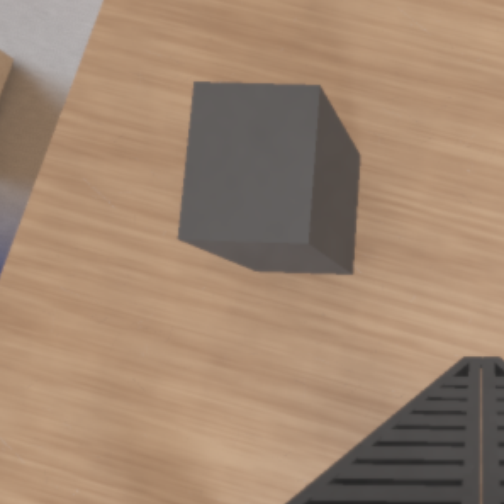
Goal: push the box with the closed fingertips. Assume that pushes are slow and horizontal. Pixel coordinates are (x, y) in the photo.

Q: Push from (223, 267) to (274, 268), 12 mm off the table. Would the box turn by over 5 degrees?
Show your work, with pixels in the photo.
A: In the photo, it goes mostly right.
The center of mass is at (283, 190). Projected to the push's height, it's at (303, 207).
The push's line passes below the center of mass.
Pushing right, below the center of mass, turns it counterclockwise.
Answer: Yes
